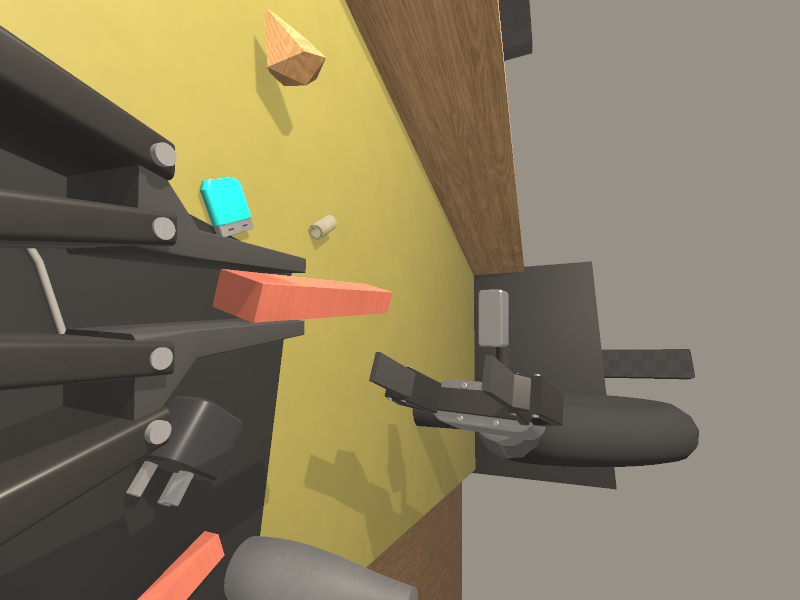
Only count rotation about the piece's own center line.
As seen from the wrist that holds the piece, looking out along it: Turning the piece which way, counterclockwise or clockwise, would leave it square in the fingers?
Counterclockwise
